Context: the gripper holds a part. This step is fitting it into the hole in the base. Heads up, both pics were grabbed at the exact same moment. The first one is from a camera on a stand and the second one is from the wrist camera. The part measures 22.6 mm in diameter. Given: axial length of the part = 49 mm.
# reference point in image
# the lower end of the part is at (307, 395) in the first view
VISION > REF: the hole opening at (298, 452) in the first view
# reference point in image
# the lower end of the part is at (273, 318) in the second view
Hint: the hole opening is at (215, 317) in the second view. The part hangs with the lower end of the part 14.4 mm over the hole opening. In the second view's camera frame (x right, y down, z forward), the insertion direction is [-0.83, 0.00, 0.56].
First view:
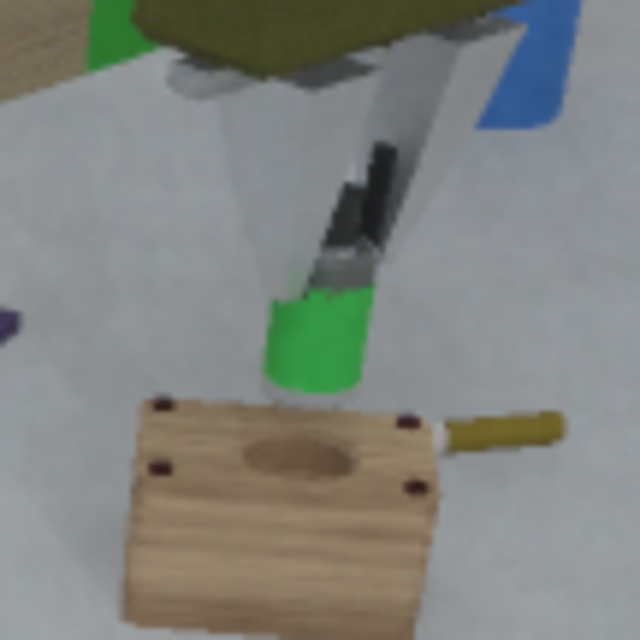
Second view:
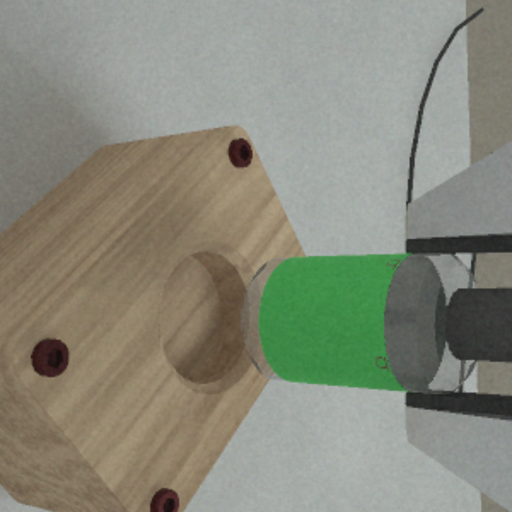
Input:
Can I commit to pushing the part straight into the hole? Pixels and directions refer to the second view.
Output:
Yes. It's lined up and straight, so push it straight in.
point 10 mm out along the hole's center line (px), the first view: (304, 413)
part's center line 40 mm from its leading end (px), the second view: (476, 324)
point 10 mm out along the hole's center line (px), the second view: (254, 318)
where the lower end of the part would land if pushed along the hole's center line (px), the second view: (215, 317)
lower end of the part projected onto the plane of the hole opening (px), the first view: (299, 452)
